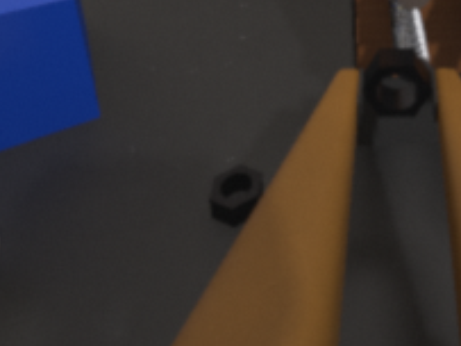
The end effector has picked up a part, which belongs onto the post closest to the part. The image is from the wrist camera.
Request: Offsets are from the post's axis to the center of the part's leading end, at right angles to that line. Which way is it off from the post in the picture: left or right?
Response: Left
